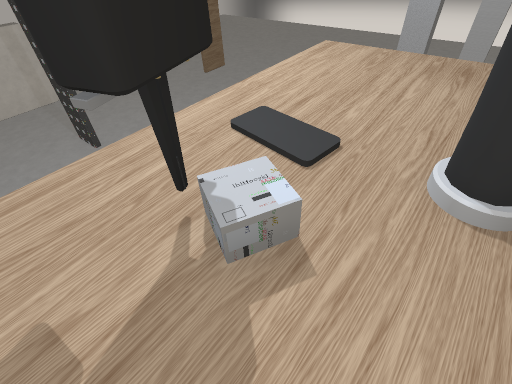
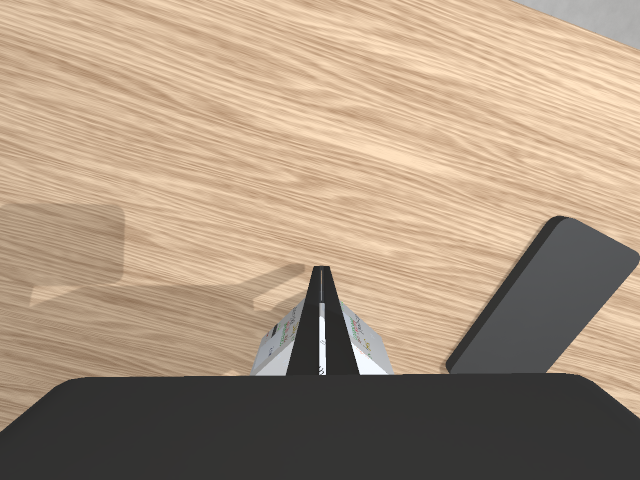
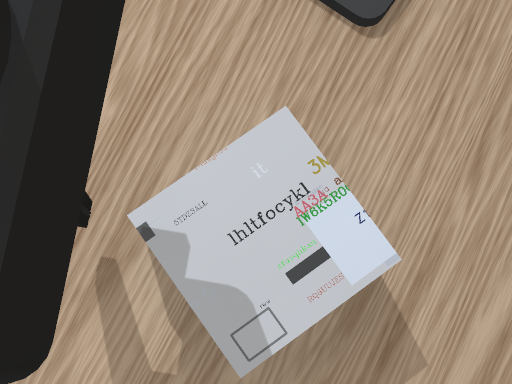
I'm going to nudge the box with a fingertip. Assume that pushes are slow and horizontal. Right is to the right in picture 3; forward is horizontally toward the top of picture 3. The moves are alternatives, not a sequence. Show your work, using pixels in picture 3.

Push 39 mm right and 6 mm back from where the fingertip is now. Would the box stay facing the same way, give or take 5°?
Center of mass: (262, 245)
Path: (82, 213) to (188, 231)
Looking along the push, its line passes 1 mm left of the center of mass.
That leaves almost no lever to turn it.
Answer: Yes

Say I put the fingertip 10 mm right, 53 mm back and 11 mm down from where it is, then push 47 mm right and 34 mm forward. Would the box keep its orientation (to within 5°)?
Center of mass: (262, 245)
Path: (108, 360) to (236, 269)
Looking along the push, its line passes 1 mm right of the center of mass.
That leaves almost no lever to turn it.
Answer: Yes.

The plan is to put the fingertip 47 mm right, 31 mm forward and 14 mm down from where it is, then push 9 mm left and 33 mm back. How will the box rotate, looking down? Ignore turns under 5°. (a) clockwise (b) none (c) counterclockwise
Center of mass: (262, 245)
Path: (212, 141) to (187, 224)
Looking along the push, its line passes 30 mm right of the center of mass.
Pushing on the right turns it counterclockwise.
Answer: c

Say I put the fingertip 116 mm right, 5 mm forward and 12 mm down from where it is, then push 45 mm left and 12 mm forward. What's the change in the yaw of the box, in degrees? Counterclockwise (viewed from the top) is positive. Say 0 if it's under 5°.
Center of mass: (262, 245)
Path: (388, 206) to (271, 176)
Looking along the push, its line passes 28 mm right of the center of mass.
Pushing on the right turns it counterclockwise.
Answer: 26

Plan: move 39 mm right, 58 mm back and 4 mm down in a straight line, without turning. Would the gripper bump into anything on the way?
Path of the gripper's tip: (82, 213) to (186, 375)
Height above the table: 24 mm to 20 mm
Nothing is in the way.
Answer: No.
